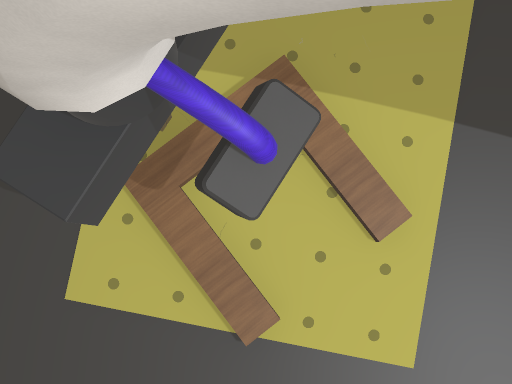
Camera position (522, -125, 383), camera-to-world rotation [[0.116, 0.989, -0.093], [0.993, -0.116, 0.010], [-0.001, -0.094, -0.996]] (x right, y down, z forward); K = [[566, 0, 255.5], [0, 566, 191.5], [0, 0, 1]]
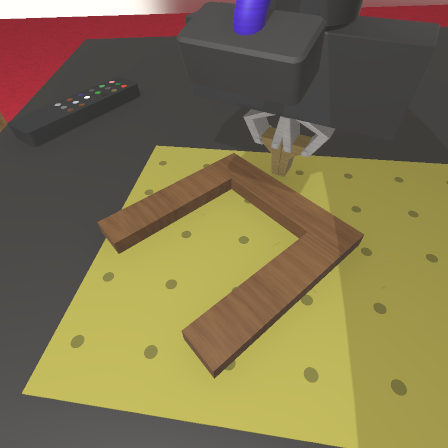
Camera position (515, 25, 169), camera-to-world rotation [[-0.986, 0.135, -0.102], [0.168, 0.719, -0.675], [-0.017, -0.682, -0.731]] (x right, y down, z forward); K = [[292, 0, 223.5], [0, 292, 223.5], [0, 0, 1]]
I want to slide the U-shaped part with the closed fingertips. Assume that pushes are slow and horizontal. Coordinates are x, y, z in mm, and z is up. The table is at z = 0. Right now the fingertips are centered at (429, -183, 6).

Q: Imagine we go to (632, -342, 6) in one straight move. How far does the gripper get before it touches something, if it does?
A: About 25 mm
